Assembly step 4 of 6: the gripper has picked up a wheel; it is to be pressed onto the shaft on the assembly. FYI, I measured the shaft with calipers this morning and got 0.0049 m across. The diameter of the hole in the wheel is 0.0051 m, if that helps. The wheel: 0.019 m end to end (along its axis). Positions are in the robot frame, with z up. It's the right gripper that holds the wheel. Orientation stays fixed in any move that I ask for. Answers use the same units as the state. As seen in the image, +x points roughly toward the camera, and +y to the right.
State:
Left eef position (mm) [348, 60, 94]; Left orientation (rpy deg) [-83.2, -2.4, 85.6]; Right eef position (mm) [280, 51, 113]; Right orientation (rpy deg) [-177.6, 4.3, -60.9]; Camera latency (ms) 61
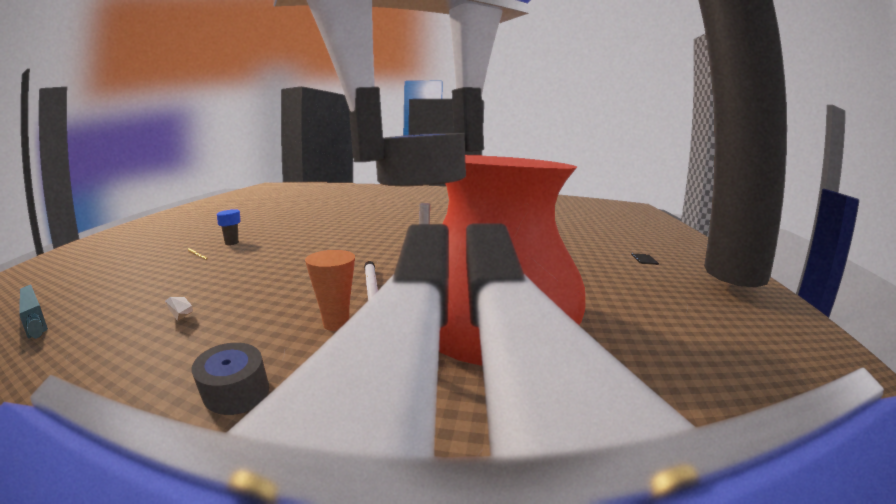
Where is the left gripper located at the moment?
[348, 60, 94]
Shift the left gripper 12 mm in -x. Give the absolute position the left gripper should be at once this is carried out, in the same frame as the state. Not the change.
[336, 60, 94]
